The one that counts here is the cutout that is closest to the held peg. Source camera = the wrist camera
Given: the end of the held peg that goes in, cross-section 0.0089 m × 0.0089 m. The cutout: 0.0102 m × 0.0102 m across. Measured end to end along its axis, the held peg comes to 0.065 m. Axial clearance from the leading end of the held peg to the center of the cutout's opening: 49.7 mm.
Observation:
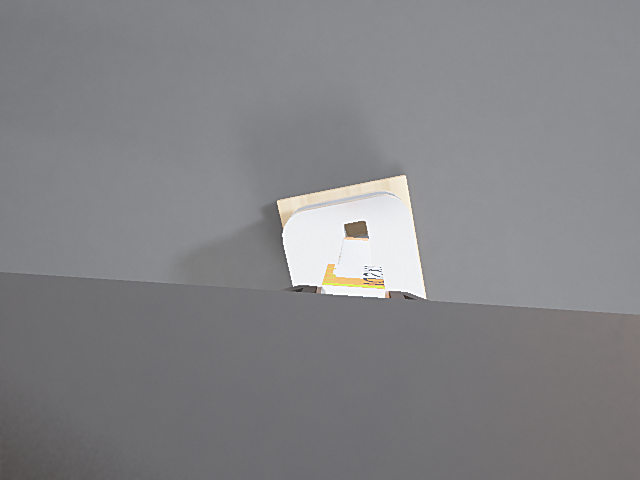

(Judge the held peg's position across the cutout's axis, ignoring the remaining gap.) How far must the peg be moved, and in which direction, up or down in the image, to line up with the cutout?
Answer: 5.0 mm down

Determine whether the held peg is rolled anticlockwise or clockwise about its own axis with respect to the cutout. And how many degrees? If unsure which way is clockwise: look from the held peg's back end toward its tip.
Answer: 14° clockwise

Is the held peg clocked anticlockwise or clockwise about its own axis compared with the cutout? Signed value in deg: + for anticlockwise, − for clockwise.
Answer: -14

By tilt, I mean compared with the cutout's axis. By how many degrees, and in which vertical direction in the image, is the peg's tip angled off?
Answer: 3° down

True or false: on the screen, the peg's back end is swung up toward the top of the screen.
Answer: True
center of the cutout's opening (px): [356, 233]
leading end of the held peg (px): [355, 251]
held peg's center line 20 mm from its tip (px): [354, 265]
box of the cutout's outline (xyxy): [342, 219, 369, 246]
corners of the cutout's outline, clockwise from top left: [342, 224], [365, 219], [369, 242], [346, 246]
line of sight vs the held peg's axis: 12°
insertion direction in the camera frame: [0.05, -0.23, 0.97]
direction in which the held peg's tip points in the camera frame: [0.08, -0.18, 0.98]
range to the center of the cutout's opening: 20.8 cm
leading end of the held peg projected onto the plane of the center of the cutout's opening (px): [353, 221]
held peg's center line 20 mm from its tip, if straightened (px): [356, 268]
